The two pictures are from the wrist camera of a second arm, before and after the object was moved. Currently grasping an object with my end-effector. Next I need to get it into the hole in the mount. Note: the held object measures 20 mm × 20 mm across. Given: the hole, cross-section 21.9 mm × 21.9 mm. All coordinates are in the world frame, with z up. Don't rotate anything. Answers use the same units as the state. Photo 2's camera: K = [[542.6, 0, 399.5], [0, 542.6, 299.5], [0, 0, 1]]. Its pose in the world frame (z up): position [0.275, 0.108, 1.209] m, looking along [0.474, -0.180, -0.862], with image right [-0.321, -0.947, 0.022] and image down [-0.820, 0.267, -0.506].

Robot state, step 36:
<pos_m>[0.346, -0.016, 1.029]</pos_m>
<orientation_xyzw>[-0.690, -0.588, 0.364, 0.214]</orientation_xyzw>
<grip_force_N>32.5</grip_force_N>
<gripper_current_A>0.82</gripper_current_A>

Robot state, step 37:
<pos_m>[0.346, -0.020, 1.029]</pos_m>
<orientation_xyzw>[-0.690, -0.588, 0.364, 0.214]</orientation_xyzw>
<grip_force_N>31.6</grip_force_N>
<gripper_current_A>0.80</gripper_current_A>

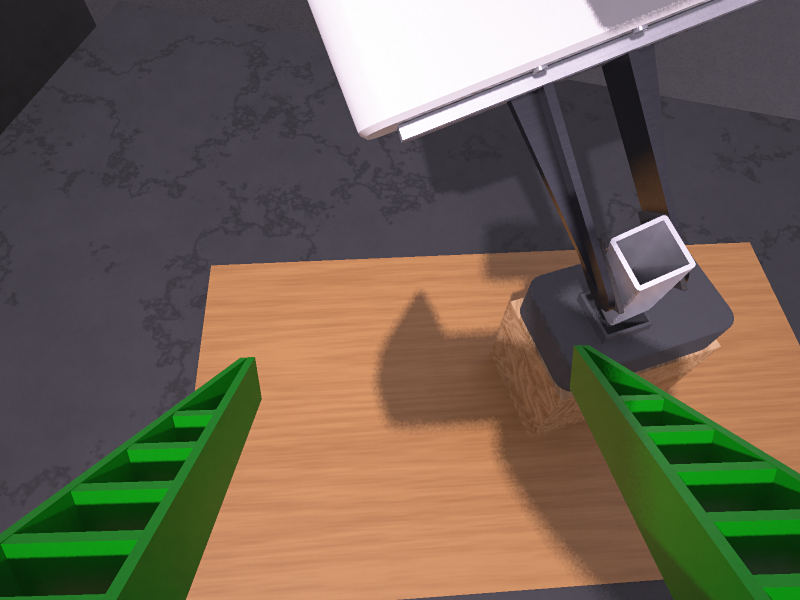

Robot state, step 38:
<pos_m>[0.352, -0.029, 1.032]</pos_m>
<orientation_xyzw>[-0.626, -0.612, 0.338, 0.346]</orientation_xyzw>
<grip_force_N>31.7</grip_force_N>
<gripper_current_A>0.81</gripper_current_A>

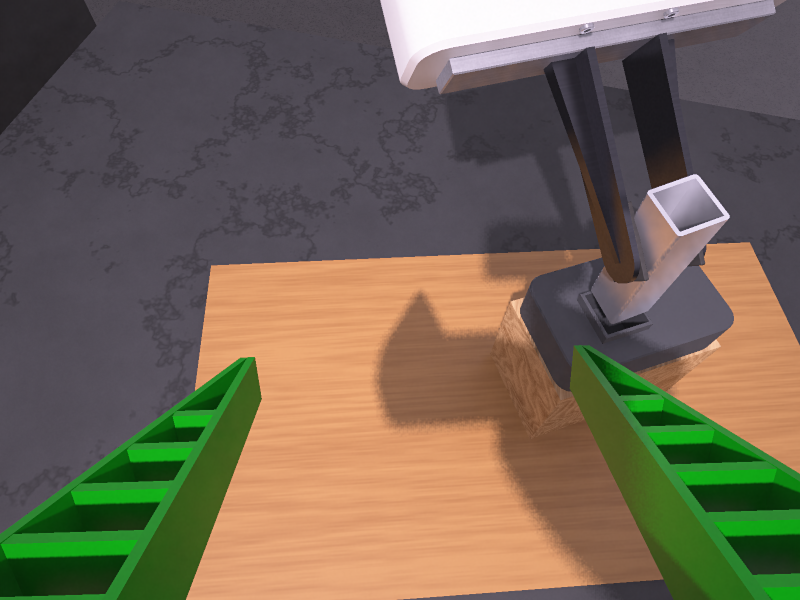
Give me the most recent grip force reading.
31.7 N
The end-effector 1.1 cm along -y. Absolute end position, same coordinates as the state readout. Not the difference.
[0.352, -0.040, 1.032]
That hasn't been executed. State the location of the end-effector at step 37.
[0.346, -0.020, 1.029]
